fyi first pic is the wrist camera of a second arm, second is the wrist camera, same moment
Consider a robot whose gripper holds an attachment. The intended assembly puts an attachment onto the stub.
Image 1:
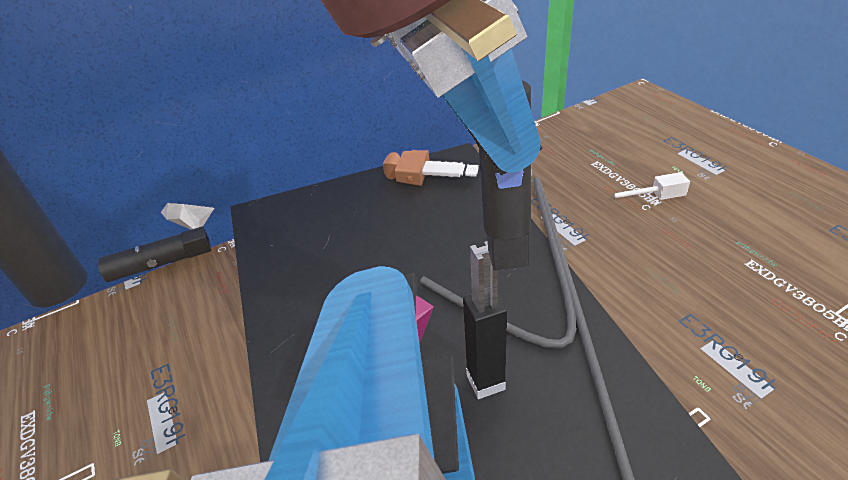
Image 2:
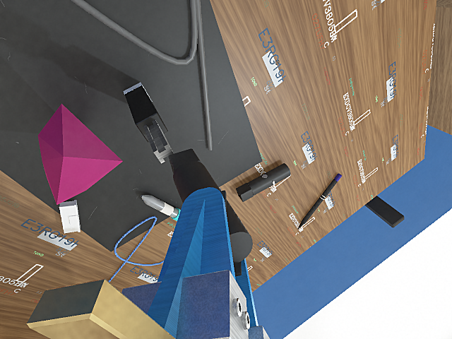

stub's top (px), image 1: (483, 249)
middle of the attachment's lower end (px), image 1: (508, 257)
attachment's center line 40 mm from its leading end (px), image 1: (505, 184)
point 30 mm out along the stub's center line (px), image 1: (483, 201)
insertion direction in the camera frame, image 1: [0.09, 0.74, 0.67]
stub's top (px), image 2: (164, 154)
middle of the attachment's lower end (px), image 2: (183, 162)
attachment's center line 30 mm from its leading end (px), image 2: (195, 185)
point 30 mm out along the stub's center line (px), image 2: (176, 181)
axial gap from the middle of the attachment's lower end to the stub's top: 0.2 cm
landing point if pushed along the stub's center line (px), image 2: (182, 160)
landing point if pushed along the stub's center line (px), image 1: (508, 260)
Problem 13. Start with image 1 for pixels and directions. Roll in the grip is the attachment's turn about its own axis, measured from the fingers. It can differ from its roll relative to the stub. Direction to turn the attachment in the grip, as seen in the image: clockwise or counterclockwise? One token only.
counterclockwise
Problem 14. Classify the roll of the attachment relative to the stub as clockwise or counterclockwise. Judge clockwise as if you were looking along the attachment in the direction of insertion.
clockwise
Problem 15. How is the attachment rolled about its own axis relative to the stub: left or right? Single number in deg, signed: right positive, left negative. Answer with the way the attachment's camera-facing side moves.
-15
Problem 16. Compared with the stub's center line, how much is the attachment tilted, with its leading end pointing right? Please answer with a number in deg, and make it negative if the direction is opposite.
2
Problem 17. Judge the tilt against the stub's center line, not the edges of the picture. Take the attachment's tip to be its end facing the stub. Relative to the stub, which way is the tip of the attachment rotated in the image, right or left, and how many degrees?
Right, 2 degrees
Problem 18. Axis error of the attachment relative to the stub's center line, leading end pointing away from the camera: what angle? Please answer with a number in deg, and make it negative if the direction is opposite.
-5
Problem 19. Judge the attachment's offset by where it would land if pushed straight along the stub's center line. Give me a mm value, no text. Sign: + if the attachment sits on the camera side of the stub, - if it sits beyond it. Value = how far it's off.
7
